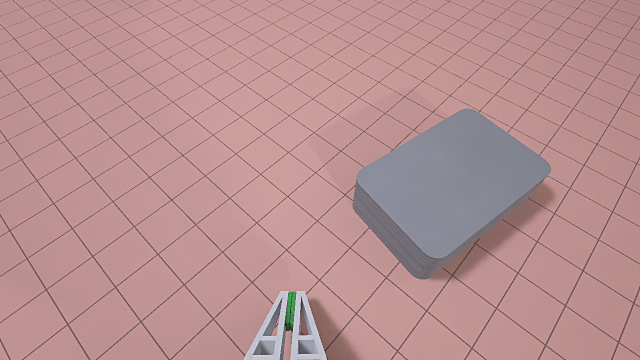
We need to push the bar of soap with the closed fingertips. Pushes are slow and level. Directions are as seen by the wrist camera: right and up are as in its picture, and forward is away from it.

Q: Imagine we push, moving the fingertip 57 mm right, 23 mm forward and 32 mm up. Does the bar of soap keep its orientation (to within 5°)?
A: Yes

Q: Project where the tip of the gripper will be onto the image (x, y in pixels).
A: (416, 211)
